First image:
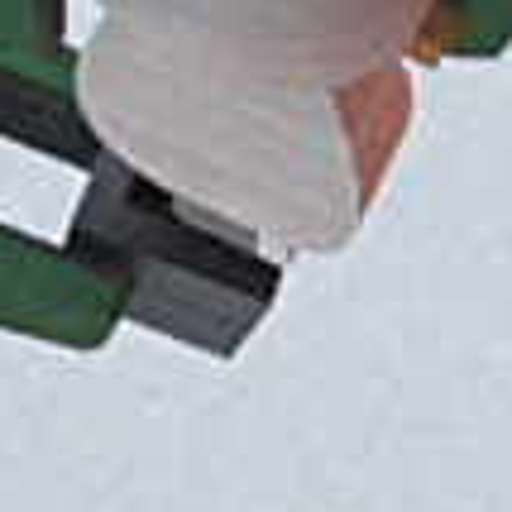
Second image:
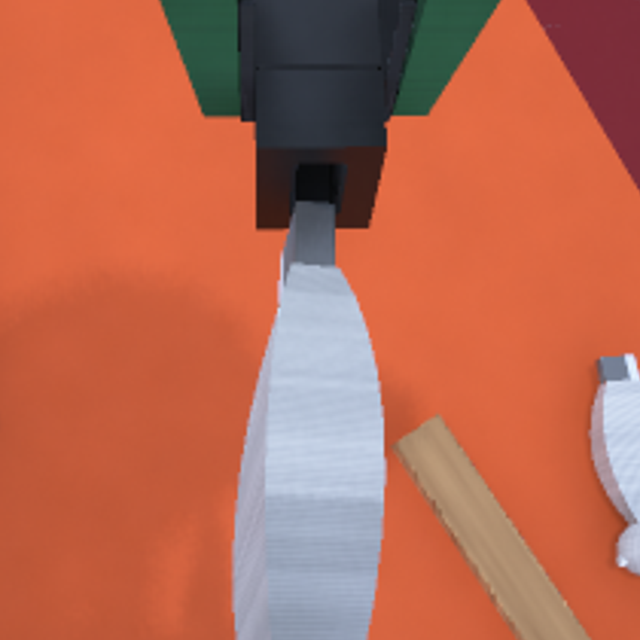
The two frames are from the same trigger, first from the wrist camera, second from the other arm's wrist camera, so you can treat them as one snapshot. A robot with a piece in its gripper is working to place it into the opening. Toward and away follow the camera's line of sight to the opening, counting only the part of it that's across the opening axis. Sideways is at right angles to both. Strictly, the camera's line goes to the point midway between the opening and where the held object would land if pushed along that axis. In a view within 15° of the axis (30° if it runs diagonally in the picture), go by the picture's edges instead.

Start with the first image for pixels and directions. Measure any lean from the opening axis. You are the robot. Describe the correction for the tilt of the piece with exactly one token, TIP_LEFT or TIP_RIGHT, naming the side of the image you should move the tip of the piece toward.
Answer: TIP_LEFT
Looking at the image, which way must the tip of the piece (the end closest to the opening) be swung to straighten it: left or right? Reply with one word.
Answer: left
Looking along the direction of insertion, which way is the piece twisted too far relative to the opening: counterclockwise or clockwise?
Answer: clockwise
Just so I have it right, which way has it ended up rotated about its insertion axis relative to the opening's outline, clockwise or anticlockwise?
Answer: Clockwise
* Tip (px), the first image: (241, 224)
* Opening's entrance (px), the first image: (194, 205)
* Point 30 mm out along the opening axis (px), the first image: (253, 96)
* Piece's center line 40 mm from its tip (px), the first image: (245, 61)
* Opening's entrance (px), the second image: (317, 191)
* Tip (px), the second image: (306, 231)
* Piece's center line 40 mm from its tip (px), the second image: (301, 589)
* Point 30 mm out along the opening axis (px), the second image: (327, 461)
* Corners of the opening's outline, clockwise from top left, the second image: (297, 165), (343, 165), (335, 214), (293, 214)
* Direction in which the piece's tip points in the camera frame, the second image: [-0.02, -0.79, 0.62]
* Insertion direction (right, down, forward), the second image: [-0.05, -0.89, 0.46]
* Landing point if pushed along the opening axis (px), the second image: (306, 209)
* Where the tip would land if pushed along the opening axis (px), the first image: (236, 233)
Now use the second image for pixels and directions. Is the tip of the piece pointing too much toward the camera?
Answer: No
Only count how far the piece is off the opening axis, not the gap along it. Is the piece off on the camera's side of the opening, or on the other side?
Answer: the other side
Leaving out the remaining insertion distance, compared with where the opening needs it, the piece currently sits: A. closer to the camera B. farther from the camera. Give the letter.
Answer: B
